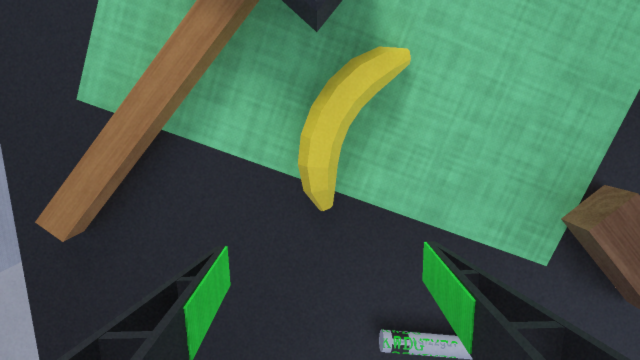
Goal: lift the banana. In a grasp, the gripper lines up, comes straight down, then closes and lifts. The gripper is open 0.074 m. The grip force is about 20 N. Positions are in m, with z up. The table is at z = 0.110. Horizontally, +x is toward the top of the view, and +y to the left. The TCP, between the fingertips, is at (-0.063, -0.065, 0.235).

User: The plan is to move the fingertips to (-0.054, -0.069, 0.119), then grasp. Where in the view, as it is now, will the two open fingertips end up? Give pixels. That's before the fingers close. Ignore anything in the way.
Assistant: (274, 182) and (378, 180)

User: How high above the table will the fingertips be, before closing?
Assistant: 0.009 m

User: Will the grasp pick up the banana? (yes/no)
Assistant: yes
